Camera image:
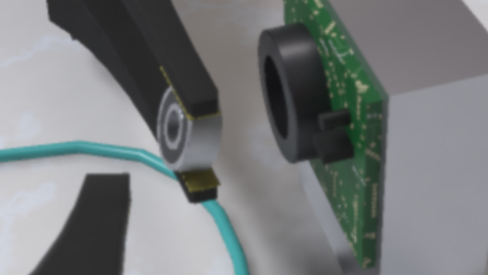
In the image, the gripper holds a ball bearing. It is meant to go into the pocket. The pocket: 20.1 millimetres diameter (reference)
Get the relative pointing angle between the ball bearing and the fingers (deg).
89
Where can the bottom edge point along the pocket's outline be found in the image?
(285, 139)
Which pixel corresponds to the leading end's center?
(203, 128)
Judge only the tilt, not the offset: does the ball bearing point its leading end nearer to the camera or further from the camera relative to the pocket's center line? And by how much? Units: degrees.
17° further
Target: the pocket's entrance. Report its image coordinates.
(276, 97)
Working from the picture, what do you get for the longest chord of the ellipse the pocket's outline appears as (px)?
87
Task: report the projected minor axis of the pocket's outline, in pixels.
17
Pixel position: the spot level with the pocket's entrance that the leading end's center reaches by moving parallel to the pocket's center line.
(282, 110)
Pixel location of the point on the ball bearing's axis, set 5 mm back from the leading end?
(183, 127)
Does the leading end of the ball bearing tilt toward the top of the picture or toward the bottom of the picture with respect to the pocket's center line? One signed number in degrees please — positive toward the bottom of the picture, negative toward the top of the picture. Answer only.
+15
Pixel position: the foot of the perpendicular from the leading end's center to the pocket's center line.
(198, 115)
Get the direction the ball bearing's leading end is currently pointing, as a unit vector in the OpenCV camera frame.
[0.92, 0.02, 0.40]
